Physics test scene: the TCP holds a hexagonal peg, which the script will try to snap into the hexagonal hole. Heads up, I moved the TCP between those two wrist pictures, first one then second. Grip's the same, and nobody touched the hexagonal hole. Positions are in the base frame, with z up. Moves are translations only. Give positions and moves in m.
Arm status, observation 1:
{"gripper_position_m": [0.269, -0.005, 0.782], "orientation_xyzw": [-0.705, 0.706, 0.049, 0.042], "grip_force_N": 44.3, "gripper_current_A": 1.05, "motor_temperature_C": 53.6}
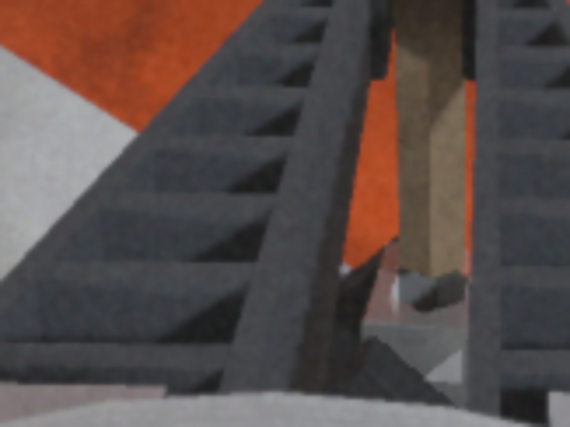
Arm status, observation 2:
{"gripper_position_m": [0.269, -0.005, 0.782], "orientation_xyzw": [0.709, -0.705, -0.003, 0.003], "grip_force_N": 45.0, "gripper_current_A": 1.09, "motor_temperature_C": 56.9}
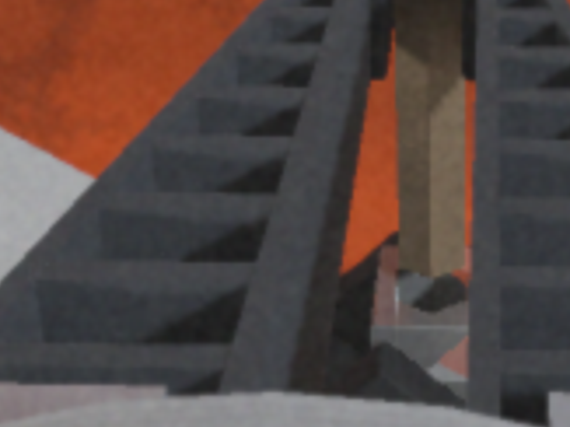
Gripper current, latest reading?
1.09 A
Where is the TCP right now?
[0.269, -0.005, 0.782]
